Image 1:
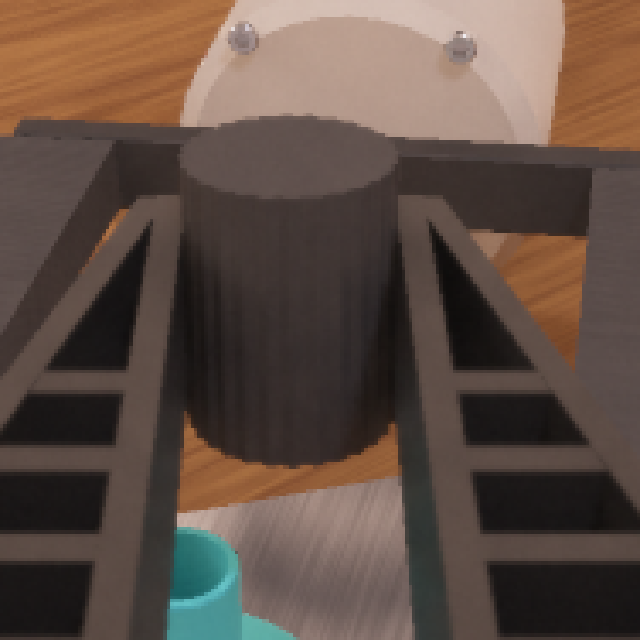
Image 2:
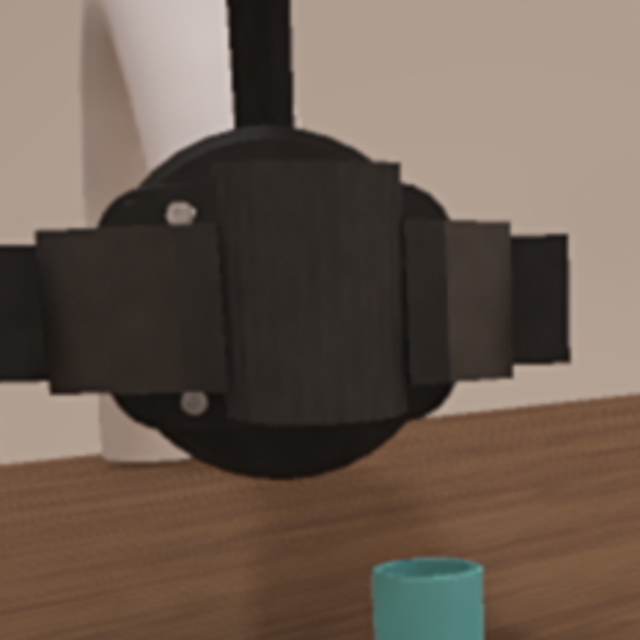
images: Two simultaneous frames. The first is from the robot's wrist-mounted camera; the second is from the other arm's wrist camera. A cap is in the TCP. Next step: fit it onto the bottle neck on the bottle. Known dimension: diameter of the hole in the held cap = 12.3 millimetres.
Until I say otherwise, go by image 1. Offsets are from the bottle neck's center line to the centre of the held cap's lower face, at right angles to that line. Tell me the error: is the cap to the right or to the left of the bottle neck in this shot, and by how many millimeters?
To the right, 10.3 millimeters
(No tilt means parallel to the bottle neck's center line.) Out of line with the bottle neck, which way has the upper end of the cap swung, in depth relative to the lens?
Away from the lens
